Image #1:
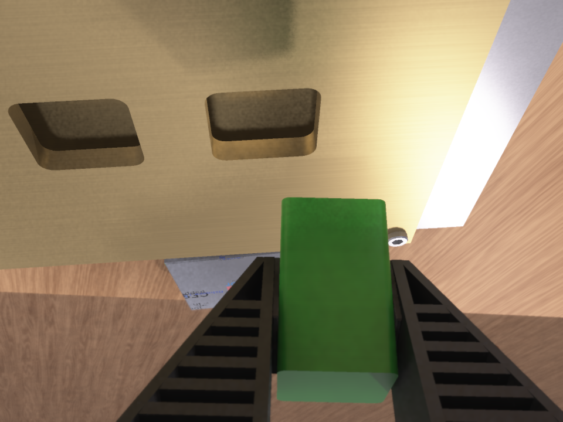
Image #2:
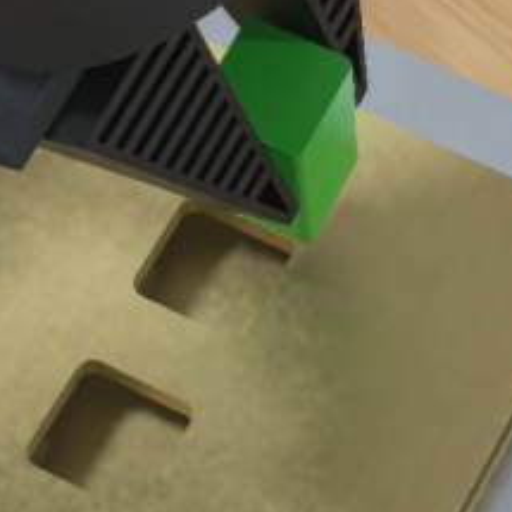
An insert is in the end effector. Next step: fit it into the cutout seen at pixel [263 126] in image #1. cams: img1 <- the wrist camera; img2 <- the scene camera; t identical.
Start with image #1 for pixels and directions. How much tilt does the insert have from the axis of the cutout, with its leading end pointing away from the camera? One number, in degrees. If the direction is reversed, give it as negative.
1
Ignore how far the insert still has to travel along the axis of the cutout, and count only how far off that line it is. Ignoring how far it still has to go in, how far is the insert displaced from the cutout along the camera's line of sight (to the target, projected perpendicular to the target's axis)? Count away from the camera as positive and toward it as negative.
+9.9 mm
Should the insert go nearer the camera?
Yes
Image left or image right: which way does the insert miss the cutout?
Image right
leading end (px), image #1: (330, 223)
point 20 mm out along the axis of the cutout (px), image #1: (269, 201)
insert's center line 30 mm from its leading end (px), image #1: (332, 353)
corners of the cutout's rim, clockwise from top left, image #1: (203, 93), (322, 87), (315, 155), (213, 161)
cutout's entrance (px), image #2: (213, 266)
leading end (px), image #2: (284, 176)
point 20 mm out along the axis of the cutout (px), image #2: (211, 215)
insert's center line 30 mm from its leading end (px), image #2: (275, 103)
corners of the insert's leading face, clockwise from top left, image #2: (260, 108), (361, 152), (308, 245), (207, 199)
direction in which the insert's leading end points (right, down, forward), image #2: [0.05, 0.43, 0.90]
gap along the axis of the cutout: 21.6 mm
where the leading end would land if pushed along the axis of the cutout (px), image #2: (284, 231)
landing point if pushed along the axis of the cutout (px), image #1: (320, 145)
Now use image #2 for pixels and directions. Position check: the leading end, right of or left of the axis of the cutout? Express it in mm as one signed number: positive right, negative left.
14.2
